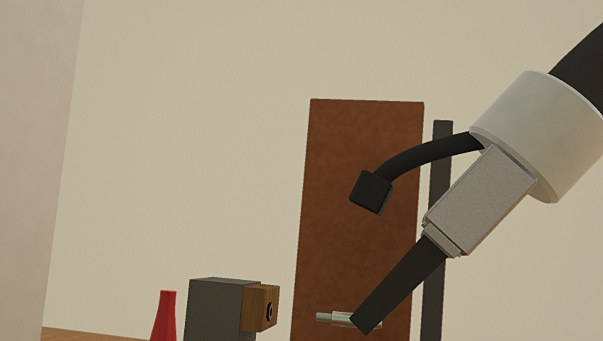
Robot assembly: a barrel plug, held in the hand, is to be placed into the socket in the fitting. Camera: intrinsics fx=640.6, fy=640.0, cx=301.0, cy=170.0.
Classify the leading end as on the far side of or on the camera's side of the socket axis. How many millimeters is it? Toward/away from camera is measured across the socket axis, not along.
Hard to tell from this view: probably between 3.0 mm to the camera's side and 11.0 mm to the far side. I'd look again from closer, or from another side.
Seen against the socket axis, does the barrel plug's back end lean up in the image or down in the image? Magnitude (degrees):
0.0°
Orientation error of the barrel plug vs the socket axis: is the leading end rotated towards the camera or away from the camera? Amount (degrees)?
0.1° away
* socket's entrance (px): (271,311)
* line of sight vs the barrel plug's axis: 82.1°
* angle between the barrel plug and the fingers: 50.8°
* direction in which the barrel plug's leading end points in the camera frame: [-0.98, -0.06, 0.18]
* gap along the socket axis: 30.3 mm
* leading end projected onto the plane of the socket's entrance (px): (271,311)
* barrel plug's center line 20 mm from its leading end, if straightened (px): (346,319)
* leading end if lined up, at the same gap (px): (315,316)
